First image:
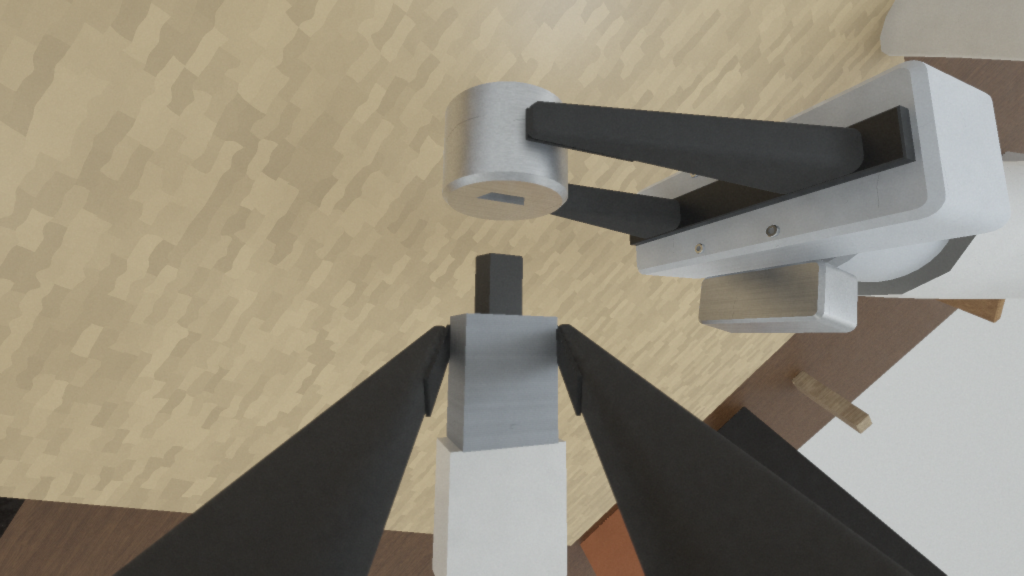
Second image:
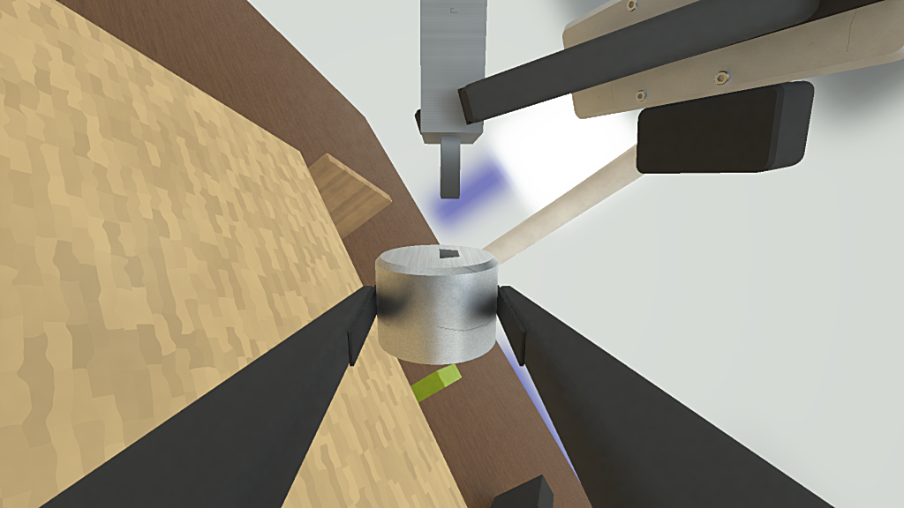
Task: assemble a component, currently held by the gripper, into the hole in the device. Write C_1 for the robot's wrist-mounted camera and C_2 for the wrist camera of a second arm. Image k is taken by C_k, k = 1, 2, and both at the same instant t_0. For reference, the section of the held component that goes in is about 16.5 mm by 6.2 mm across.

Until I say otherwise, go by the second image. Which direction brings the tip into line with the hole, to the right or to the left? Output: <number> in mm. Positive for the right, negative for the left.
0
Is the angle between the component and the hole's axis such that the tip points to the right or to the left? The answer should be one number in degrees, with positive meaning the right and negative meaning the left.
-0.2
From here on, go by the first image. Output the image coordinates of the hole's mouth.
(504, 198)
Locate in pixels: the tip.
(503, 256)
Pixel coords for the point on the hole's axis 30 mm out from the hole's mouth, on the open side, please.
(502, 289)
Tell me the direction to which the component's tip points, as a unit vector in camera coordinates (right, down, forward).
[0.02, -0.99, 0.13]
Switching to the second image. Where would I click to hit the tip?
(449, 198)
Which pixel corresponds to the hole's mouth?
(449, 253)
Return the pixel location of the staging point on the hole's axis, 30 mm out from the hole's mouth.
(449, 165)
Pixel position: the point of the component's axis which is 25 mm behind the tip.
(450, 120)
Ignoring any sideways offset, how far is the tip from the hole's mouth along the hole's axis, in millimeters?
19 mm
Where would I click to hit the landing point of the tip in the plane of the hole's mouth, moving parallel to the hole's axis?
(449, 253)
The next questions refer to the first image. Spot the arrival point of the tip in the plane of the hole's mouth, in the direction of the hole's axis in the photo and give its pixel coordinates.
(504, 198)
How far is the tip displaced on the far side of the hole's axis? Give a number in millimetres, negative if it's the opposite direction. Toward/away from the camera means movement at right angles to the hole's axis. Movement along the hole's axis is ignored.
0
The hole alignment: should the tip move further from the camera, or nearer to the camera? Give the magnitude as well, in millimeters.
0 mm
